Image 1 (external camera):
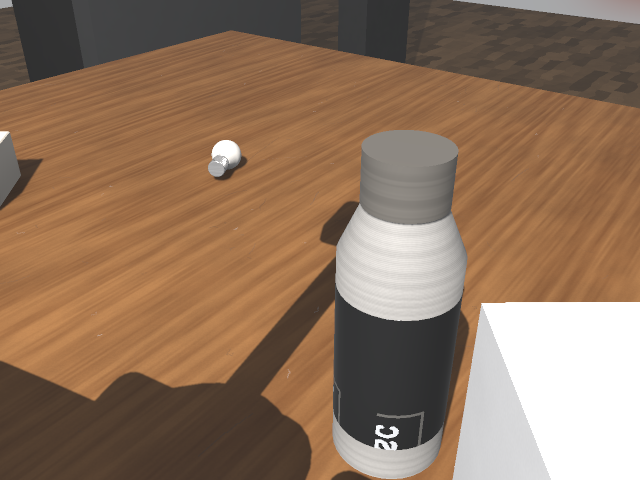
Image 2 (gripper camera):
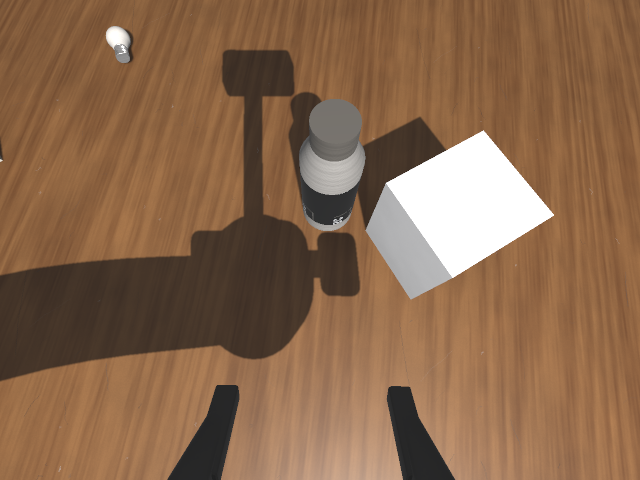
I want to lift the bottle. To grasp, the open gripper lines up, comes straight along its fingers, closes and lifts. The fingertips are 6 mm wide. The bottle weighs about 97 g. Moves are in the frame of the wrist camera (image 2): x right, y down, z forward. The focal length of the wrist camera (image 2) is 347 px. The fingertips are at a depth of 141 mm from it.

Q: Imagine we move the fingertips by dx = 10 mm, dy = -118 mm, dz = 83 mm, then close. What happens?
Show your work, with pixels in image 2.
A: Open fingertips: (284, 151) and (377, 153)
Their height above the table: 78 mm
Way in: clear.
The fingers overlap it by 31 mm from their tips.
Width at the pads: 41 mm
Once gripped, the pads press on it head-on.
Weight: about 97 g
Center of mass: (330, 179)
The pads can hold that.
Answer: It's held firmly, and lifts cleanly.
